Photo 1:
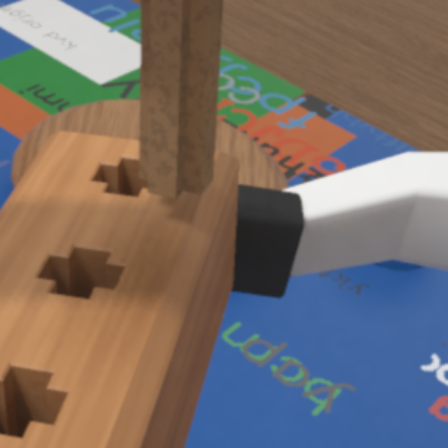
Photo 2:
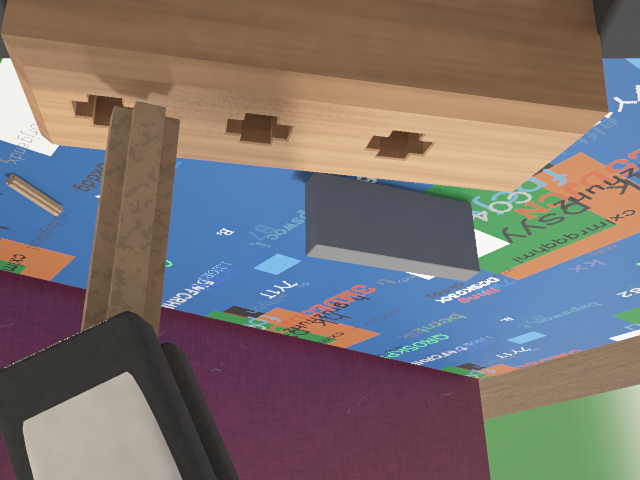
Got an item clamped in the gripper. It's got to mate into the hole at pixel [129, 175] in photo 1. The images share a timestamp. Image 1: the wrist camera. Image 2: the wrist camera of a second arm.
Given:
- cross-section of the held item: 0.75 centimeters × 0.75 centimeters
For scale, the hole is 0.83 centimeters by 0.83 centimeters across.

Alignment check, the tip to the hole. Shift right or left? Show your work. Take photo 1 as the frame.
Tip at [176, 180], hole at [129, 175]
Gap along the axis ≈ 3.6 mm
Pushed straight in, it lands at [175, 207]
Its miss has a component of 46.0 px right
Scale that way ≈ 8.62 px/mm
Offset = 46.0 / 8.62 = 5.3 mm
So: left
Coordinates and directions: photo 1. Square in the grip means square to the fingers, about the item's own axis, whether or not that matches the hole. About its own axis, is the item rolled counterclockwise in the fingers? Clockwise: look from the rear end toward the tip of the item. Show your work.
Across its tip, its midline runs from [145, 172] to [207, 188]
Square in the fingers, that would run from [142, 179] to [209, 181]
So it's rolled about 24° clockwise
So: no
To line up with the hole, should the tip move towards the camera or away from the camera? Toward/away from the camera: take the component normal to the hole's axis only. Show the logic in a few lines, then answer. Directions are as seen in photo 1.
Photo 1: tip at [176, 180], hole at [129, 175]
Photo 2: tip at [145, 118], hole at [106, 113]
Let g be the gap along the axis, d the offset away from photo 1's camera, and s the offset to the right in photo 1
s ≈ 5.3 mm
In photo 1 it looks -0.6 mm out along the axis: 0.85 g + 0.53 d - 0.01 s = -0.6
In photo 2 it looks 4.3 mm across the axis (right is positive): -0.93 d - 0.38 s = 4.3
Solving: g = 3.6 mm, d = -6.8 mm
So: away
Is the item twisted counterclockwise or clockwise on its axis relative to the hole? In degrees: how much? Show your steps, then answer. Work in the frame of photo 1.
Across its tip, its midline runs from [145, 172] to [207, 188]
Matched to the hole, that would run from [143, 175] to [209, 185]
So it's rolled about 12° clockwise
So: clockwise, 12°
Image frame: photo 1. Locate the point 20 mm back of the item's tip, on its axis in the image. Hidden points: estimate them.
[181, 12]
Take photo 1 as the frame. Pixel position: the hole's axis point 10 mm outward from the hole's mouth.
[128, 100]
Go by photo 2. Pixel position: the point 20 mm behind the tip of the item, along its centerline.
[125, 283]
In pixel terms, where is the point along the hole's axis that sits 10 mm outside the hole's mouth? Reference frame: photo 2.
[96, 186]
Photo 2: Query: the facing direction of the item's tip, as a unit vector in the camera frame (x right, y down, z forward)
[0.03, -0.94, 0.33]
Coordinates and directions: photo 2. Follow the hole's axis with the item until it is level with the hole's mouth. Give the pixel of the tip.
[148, 91]
